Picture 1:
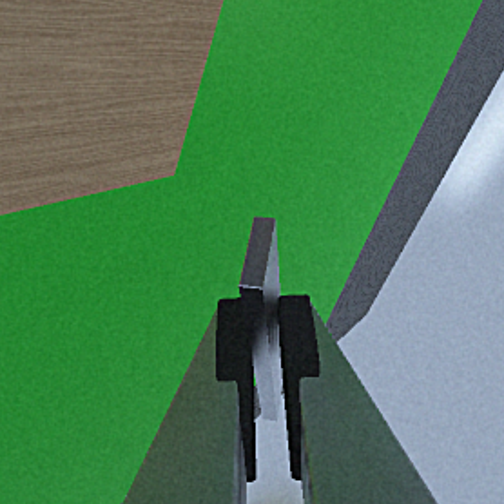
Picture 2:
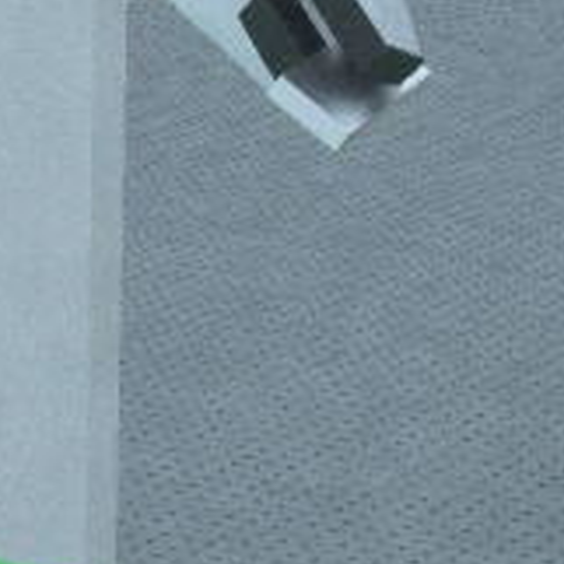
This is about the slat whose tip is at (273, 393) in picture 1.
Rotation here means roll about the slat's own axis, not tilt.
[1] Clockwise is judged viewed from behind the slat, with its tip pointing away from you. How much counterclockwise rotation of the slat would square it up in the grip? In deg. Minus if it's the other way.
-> 12

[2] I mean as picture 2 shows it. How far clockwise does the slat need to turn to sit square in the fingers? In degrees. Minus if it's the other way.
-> 12

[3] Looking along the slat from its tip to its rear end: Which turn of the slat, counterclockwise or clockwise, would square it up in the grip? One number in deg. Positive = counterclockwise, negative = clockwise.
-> -12

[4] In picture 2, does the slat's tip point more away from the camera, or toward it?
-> toward
